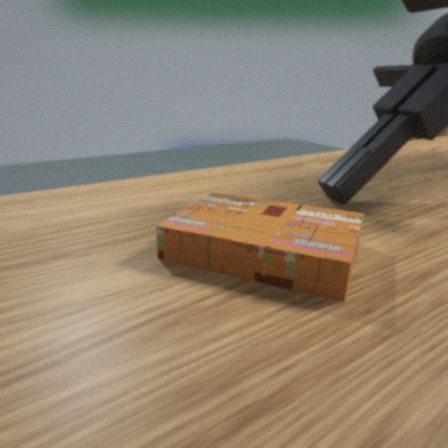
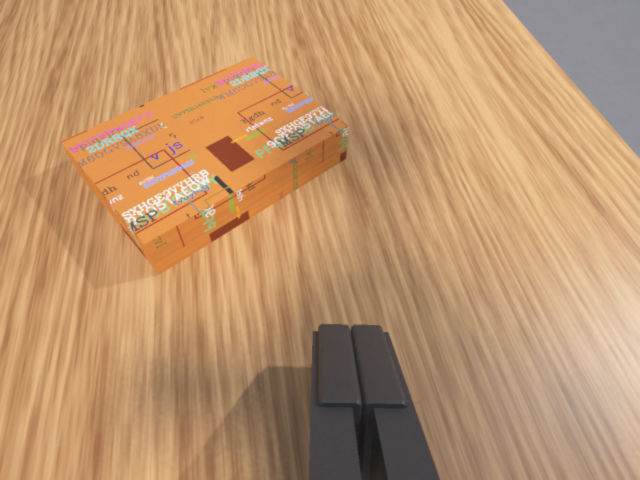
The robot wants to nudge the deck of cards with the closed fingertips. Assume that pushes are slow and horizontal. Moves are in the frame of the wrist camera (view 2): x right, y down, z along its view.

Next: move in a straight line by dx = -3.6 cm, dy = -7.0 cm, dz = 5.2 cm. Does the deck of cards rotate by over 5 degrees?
Yes.

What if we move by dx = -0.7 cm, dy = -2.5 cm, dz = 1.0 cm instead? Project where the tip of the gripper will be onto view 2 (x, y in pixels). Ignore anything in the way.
[322, 263]
